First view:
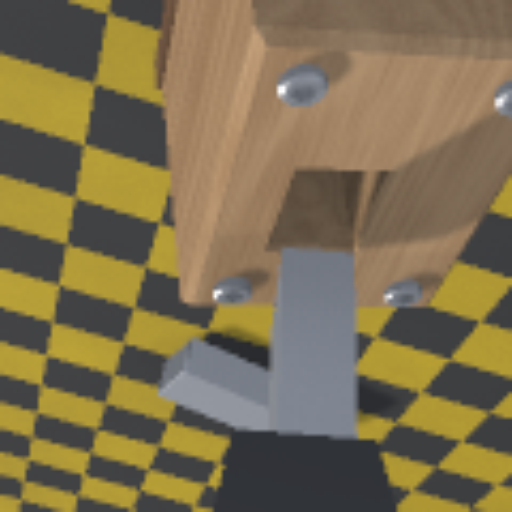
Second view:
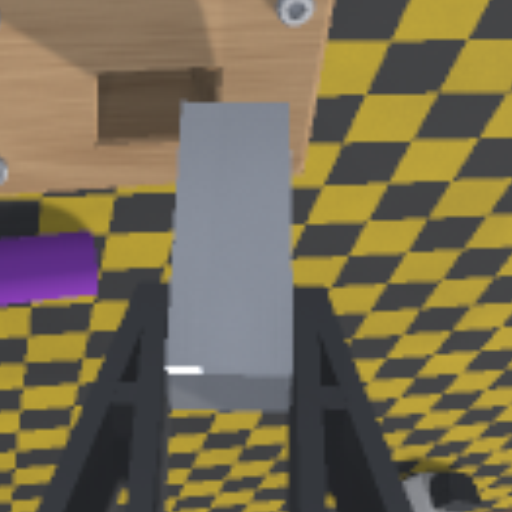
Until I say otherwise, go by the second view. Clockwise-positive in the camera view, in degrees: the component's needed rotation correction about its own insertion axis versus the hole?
6°
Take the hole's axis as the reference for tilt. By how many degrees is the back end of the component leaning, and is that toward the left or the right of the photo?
15°, toward the left.
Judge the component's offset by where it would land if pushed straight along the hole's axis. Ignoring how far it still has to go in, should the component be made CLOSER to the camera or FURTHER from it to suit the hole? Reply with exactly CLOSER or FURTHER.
CLOSER
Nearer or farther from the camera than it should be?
farther
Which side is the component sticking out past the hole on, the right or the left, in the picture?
right
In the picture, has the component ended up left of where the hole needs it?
No
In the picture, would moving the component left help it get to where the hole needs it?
Yes
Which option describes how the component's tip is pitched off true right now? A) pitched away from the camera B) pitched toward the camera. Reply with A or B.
B
